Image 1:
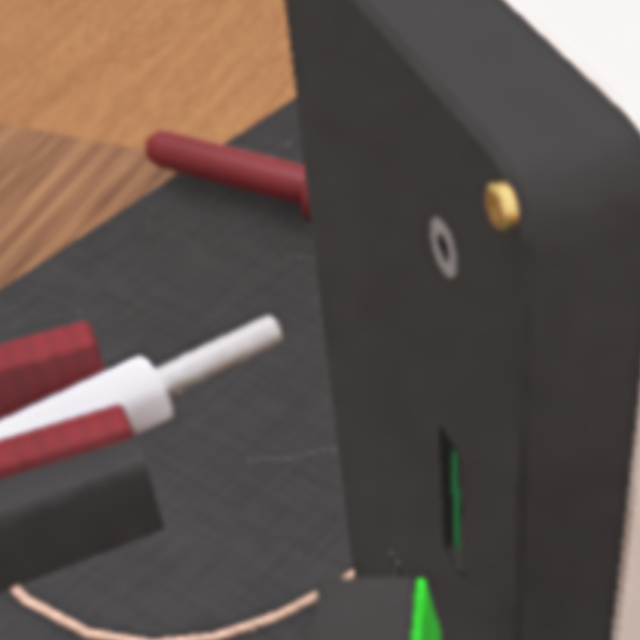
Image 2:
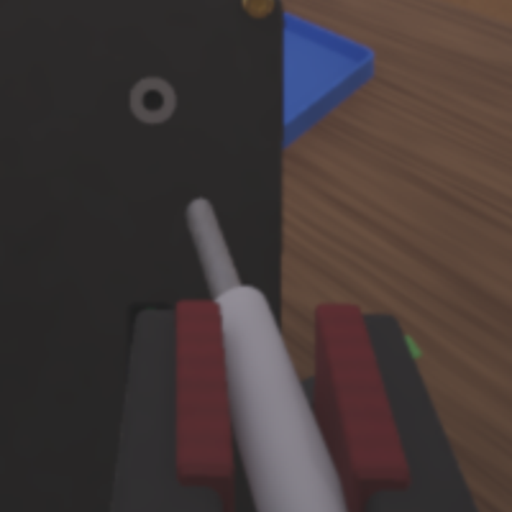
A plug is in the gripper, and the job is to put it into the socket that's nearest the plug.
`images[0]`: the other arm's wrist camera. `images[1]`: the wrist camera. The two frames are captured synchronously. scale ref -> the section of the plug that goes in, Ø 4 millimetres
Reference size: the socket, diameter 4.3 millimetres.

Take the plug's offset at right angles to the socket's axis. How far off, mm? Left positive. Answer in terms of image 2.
-7.6 mm
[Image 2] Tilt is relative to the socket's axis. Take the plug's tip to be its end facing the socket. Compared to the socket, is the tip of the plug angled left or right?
Left.
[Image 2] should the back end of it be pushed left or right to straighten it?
left
